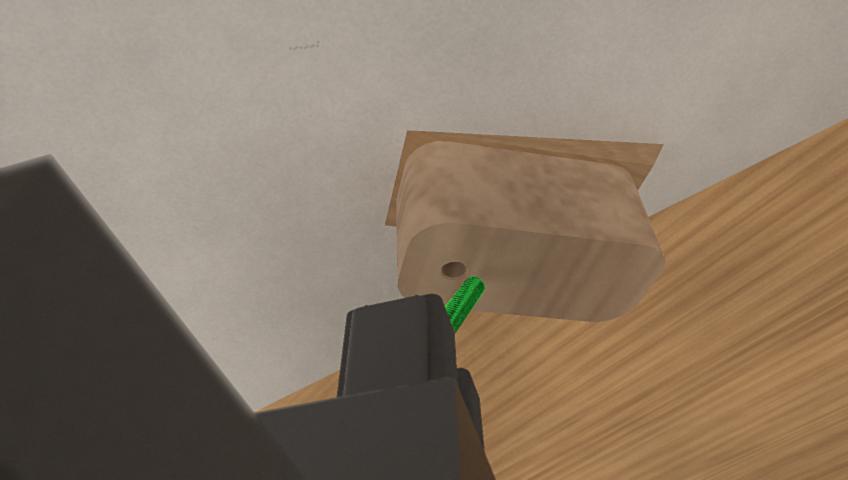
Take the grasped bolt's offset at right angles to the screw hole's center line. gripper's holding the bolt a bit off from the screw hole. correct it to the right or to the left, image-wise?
to the left
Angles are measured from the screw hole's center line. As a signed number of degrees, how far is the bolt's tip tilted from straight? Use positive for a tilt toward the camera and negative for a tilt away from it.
-25.4°
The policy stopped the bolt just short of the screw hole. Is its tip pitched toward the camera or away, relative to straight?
Its tip is pitched away from the camera.
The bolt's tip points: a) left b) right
b
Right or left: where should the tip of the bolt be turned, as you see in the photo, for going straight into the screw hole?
left
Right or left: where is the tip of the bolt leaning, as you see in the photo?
right
